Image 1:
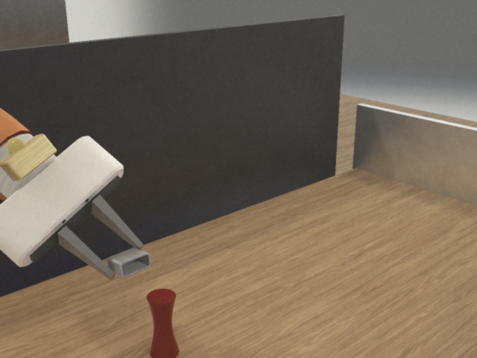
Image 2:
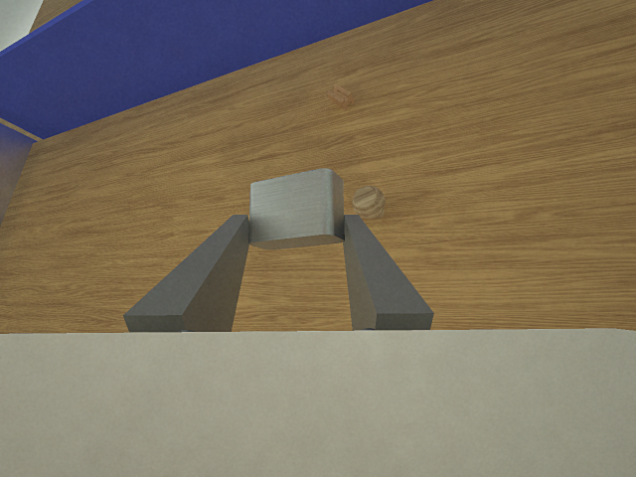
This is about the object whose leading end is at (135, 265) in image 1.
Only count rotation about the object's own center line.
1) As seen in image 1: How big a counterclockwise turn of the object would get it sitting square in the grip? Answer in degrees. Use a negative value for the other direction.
26
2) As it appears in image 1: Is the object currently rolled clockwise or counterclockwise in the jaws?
Clockwise
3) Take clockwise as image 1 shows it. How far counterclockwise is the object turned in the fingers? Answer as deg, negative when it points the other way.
-26
